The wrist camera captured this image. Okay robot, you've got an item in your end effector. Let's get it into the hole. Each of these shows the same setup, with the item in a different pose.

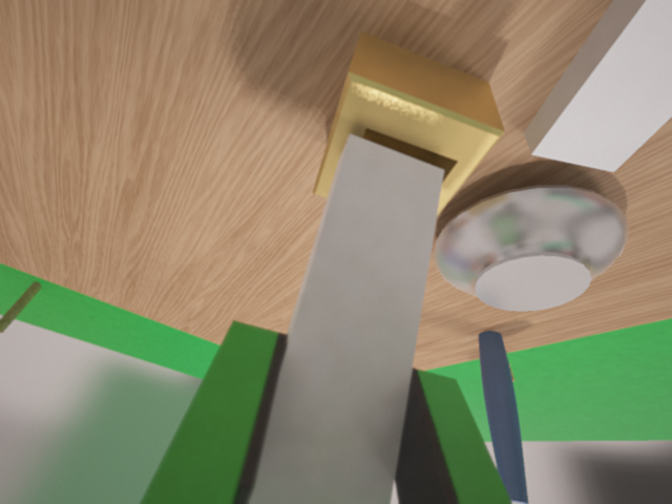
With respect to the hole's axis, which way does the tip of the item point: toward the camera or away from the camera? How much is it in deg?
toward, 17°
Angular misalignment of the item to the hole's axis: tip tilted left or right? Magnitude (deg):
right, 7°
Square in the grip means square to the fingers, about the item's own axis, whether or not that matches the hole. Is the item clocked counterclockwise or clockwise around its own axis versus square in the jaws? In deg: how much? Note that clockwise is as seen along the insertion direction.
clockwise, 1°
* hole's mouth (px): [402, 163]
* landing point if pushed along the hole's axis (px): [389, 159]

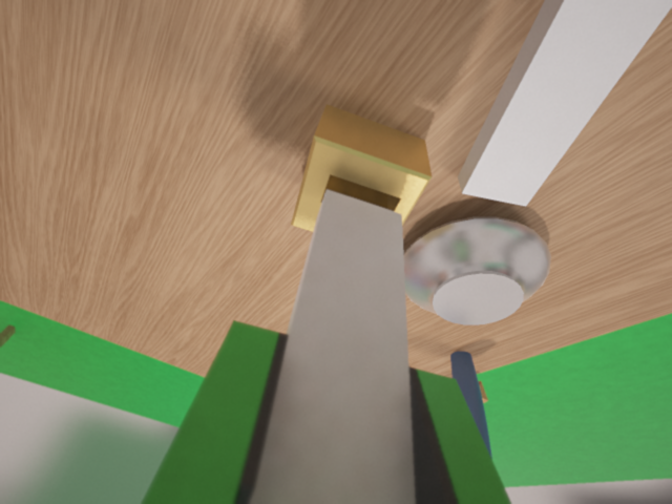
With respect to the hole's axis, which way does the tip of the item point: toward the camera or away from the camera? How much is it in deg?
0°
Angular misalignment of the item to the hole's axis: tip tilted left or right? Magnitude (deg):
0°
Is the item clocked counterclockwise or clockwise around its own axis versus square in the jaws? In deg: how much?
0°
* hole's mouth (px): [360, 200]
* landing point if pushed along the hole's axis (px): [360, 200]

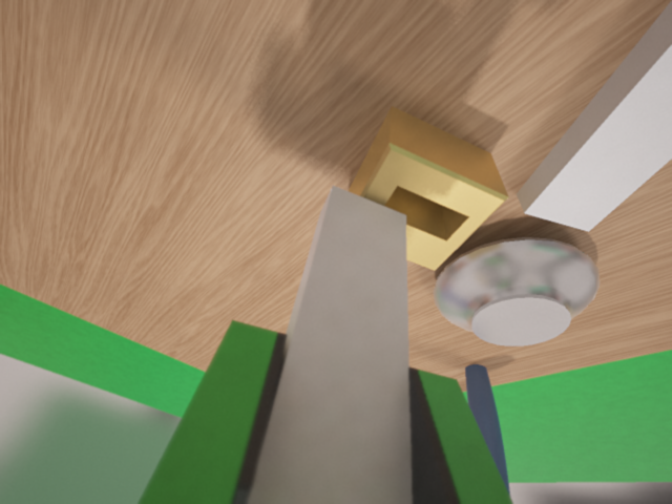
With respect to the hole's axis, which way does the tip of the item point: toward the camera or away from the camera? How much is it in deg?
0°
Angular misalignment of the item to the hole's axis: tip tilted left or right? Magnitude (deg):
0°
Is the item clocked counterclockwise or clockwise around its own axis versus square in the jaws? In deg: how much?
clockwise, 4°
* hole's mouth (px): [423, 215]
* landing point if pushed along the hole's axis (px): [362, 211]

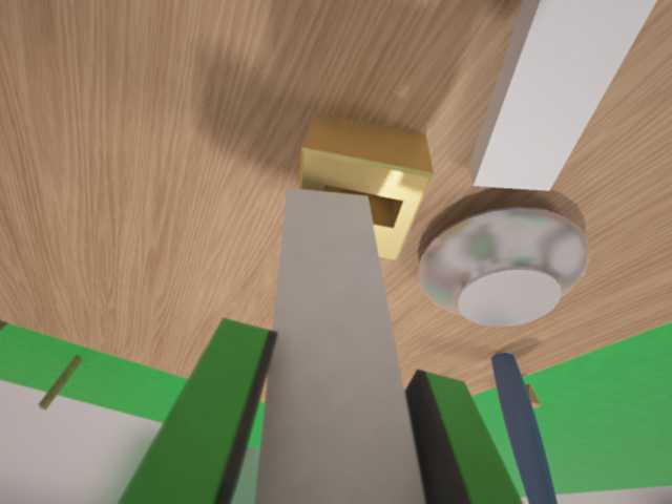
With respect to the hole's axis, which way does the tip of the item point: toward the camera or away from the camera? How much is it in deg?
toward, 2°
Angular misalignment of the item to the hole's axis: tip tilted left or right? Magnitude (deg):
left, 10°
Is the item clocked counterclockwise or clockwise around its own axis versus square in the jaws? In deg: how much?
counterclockwise, 8°
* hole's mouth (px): [360, 207]
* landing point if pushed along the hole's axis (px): [326, 201]

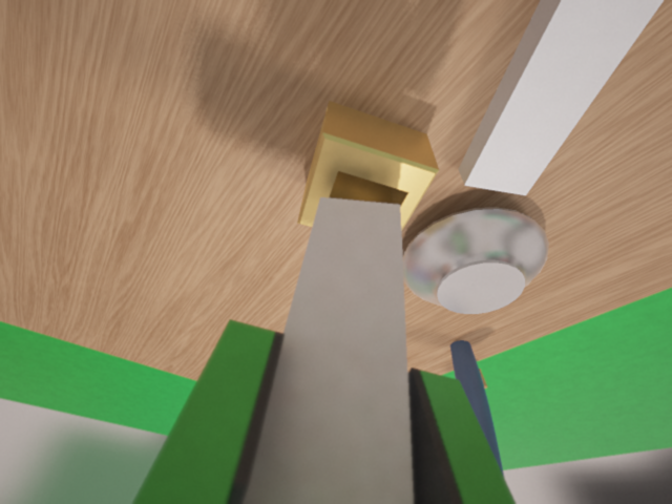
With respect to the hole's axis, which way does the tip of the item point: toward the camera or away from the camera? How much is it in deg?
away, 1°
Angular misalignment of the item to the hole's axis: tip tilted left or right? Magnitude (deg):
right, 4°
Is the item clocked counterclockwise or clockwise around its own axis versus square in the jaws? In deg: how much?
counterclockwise, 15°
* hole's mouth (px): [367, 195]
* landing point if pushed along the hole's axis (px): [358, 197]

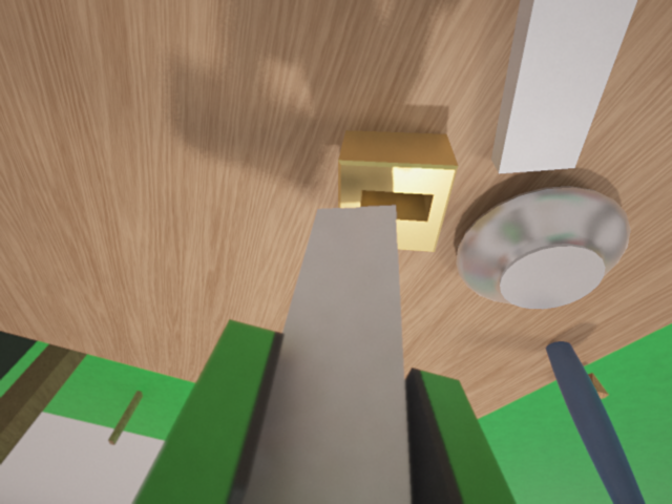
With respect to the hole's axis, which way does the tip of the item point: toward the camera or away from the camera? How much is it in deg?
0°
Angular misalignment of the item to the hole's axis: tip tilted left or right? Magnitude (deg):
0°
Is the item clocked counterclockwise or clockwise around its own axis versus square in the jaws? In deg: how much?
counterclockwise, 25°
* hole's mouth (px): [395, 206]
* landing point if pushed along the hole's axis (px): [359, 200]

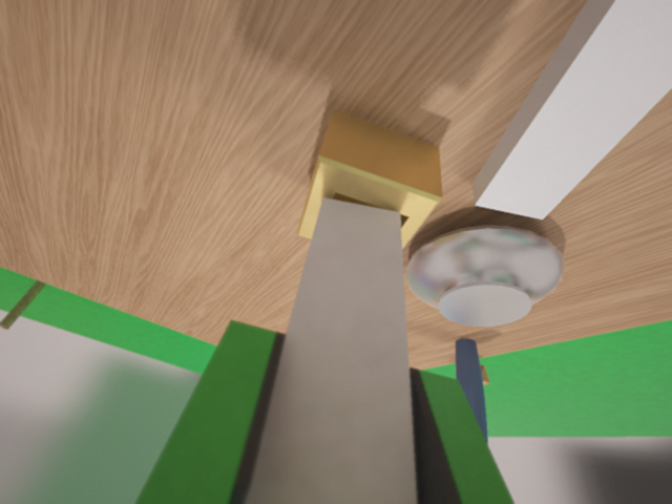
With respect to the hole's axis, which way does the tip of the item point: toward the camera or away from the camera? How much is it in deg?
away, 9°
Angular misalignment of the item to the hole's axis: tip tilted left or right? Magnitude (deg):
left, 2°
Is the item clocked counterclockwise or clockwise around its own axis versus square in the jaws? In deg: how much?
counterclockwise, 9°
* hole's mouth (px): [366, 216]
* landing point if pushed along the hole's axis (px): [358, 215]

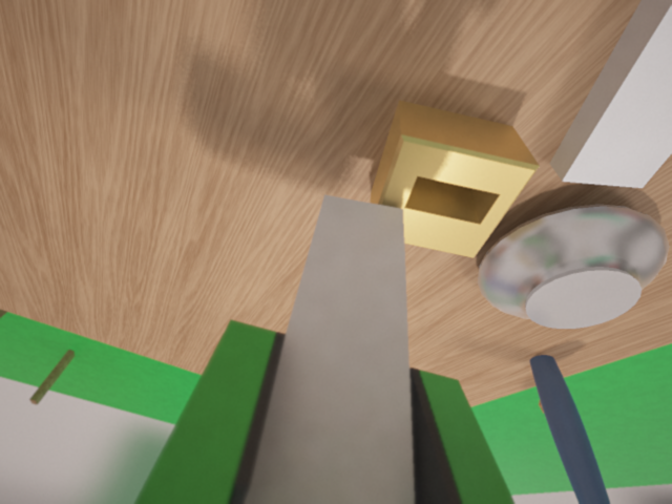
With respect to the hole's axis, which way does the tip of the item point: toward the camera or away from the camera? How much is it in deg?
0°
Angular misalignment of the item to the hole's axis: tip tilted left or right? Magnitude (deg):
right, 1°
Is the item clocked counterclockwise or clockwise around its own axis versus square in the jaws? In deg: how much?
counterclockwise, 10°
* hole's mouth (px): [450, 201]
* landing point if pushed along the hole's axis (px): [360, 212]
